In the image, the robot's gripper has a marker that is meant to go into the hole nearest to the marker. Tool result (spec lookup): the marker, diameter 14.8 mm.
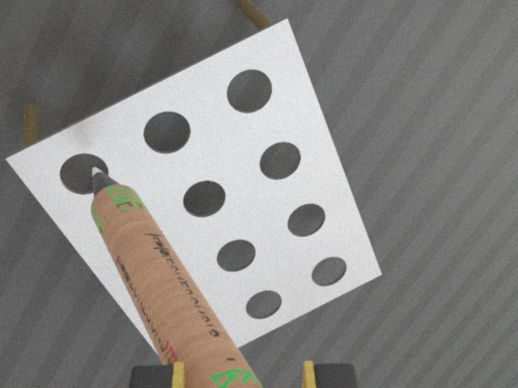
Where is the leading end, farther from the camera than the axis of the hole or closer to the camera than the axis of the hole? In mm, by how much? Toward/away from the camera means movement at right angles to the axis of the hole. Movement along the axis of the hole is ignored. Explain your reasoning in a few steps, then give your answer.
Leading end at (94, 169), hole at (84, 174)
Gap along the axis ≈ 8.3 mm
Pushed straight in, it lands at (92, 157)
Its miss has a component of 16.1 px closer to the camera
Scale that way ≈ 2.57 px/mm
Offset = 16.1 / 2.57 = 6.3 mm
=> 6.3 mm closer
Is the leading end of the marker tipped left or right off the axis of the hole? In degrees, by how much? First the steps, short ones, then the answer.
Leading end at (94, 169)
50 mm back along its center line: (136, 243)
If it were straight, that would be at (108, 261)
The difference has a component of 30.0 px right
At about 3.86 px/mm, that's 30.0 / 3.86 = 7.8 mm
Its back end leans asin(7.8 / 50) = 9° that way, so its leading end points left
=> 9 degrees left
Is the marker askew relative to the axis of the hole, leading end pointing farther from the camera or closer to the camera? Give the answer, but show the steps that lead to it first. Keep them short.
Leading end at (94, 169)
50 mm back along its center line: (136, 243)
If it were straight, that would be at (108, 261)
The difference has a component of 12.0 px closer to the camera
At about 3.01 px/mm, that's 12.0 / 3.01 = 4.0 mm
Its back end leans asin(4.0 / 50) = 5° that way, so its leading end points farther from the camera
=> Farther
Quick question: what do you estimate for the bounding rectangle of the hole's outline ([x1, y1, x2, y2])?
[59, 153, 108, 194]
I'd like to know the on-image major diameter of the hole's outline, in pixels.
50
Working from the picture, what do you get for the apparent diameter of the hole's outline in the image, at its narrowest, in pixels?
41
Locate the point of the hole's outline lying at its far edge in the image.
(87, 194)
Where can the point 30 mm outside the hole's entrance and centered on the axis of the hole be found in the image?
(90, 223)
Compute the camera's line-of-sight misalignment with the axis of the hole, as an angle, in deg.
30
